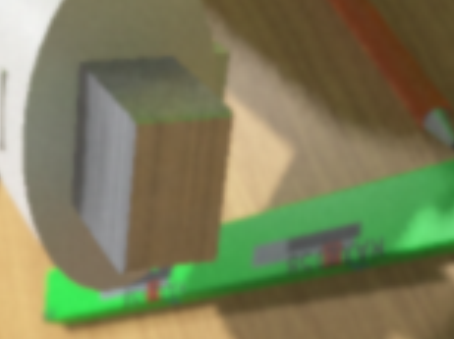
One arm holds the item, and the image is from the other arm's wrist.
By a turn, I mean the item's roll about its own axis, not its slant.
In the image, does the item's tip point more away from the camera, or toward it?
Toward
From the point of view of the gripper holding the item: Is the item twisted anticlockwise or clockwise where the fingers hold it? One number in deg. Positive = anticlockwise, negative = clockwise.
-12
